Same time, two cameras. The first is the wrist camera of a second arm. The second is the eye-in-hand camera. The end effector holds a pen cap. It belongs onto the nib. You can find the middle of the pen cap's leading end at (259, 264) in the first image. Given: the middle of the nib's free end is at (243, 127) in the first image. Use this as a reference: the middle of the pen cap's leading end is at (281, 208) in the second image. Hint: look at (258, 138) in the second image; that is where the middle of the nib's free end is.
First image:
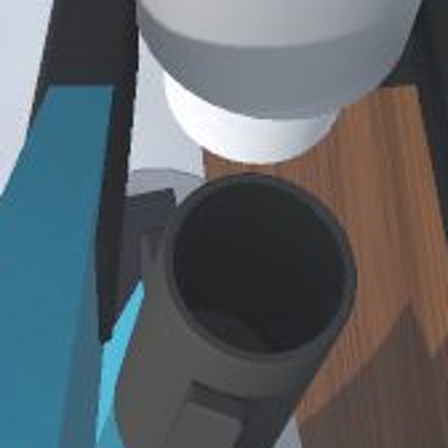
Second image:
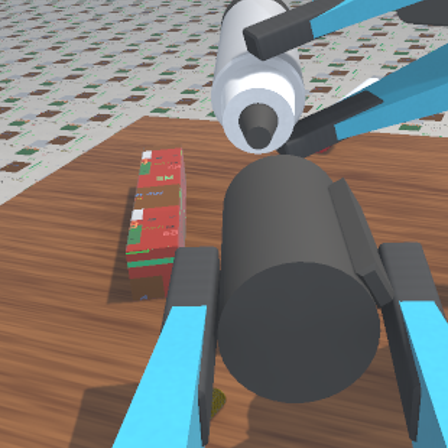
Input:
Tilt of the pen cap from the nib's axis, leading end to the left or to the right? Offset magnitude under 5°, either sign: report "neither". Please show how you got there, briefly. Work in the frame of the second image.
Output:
Leading end at (281, 208)
30 mm back along its center line: (296, 314)
If it were straight, that would be at (289, 336)
The difference has a component of 7.4 px to the right
At about 8.54 px/mm, that's 7.4 / 8.54 = 0.9 mm
Its rear end leans asin(0.9 / 30) = 2° that way, so its leading end points to the left
So: neither

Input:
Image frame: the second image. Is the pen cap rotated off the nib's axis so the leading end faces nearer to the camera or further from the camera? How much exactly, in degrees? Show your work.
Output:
Leading end at (281, 208)
30 mm back along its center line: (296, 314)
If it were straight, that would be at (289, 336)
The difference has a component of 20.2 px nearer to the camera
At about 6.9 px/mm, that's 20.2 / 6.9 = 2.9 mm
Its rear end leans asin(2.9 / 30) = 6° that way, so its leading end points further from the camera
So: further, 6°

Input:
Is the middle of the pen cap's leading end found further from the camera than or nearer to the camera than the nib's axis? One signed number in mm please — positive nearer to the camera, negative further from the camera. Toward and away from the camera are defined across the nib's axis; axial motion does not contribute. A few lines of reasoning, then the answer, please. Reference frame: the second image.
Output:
The second image: leading end at (281, 208), nib at (258, 138)
The first image: leading end at (259, 264), nib at (243, 127)
Let g be the gap along the axis, d the offset away from the second image's camera, and s the offset to the right in the second image
s ≈ 3.4 mm
In the second image it looks 11.0 mm out along the axis: 0.41 g + 0.91 d - 0.03 s = 11.0
In the first image it looks 11.3 mm out along the axis: 0.47 g - 0.36 d + 0.81 s = 11.3
Solving: g = 20.5 mm, d = 3.0 mm
So: -3.0

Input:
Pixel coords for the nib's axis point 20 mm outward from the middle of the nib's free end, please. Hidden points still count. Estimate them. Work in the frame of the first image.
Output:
(221, 231)

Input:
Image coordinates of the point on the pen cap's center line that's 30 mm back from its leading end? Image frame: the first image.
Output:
(203, 388)

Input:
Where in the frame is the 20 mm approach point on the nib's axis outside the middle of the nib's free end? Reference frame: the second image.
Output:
(259, 191)

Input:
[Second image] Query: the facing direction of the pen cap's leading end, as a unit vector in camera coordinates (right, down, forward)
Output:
[-0.05, -0.31, 0.95]

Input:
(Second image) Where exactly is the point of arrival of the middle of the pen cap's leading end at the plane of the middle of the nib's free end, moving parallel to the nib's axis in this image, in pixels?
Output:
(277, 152)

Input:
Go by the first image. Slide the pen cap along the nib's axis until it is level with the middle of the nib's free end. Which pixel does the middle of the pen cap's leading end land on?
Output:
(288, 160)

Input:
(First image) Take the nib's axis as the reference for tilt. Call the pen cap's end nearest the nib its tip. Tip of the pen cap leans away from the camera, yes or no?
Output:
Yes

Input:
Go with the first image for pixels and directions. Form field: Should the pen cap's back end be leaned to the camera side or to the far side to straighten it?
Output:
The back end should be leaned 4° to the far side.
